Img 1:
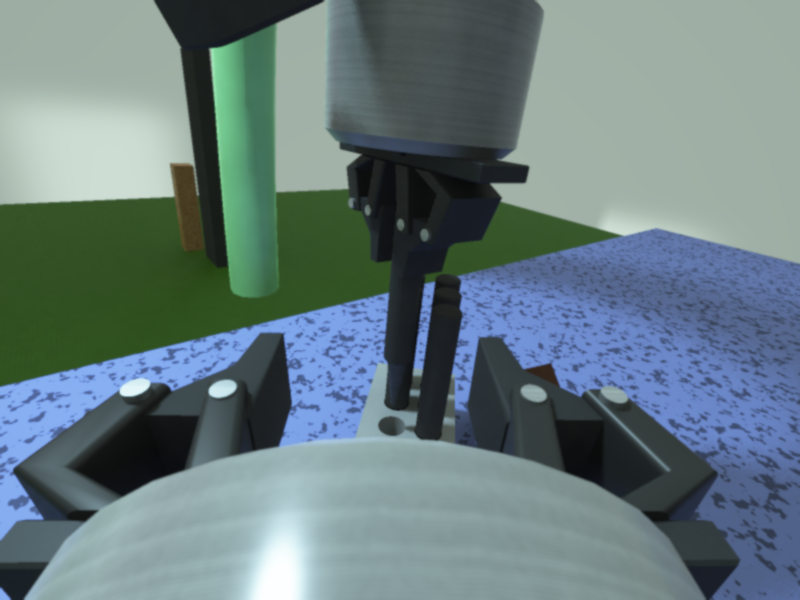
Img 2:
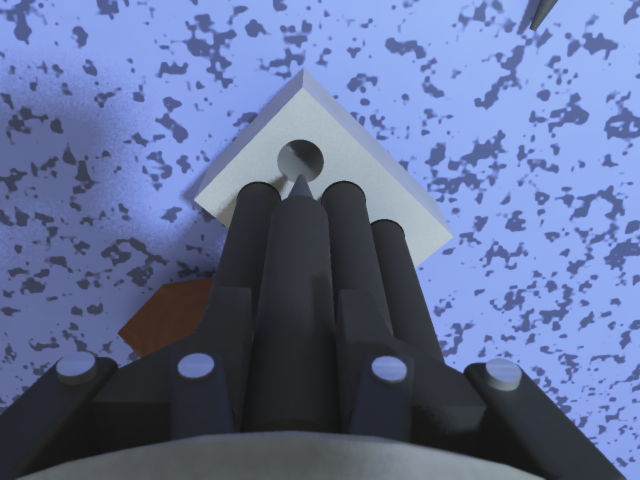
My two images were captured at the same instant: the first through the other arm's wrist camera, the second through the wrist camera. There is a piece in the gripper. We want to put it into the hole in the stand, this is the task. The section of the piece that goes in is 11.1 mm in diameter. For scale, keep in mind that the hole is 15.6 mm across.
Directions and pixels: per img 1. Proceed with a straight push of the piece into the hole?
Yes. It's lined up and straight, so push it straight in.
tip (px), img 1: (392, 403)
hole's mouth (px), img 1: (391, 425)
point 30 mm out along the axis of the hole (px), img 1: (396, 382)
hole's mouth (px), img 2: (300, 162)
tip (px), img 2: (301, 177)
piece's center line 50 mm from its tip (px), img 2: (298, 258)
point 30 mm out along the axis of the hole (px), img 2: (298, 198)
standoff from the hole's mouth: 15.6 mm
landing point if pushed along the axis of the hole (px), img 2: (302, 160)
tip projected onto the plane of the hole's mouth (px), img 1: (390, 425)
